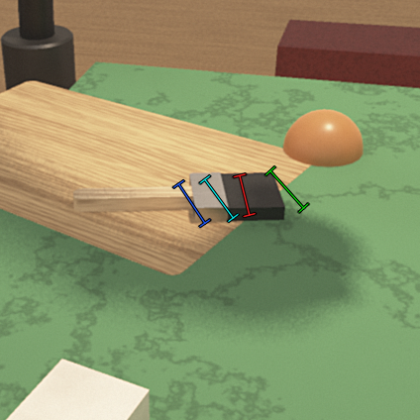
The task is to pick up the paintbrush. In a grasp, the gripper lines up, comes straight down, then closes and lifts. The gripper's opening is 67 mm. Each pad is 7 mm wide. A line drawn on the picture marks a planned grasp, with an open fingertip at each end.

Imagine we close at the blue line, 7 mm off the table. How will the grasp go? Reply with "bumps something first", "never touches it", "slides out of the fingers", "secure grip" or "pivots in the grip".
secure grip
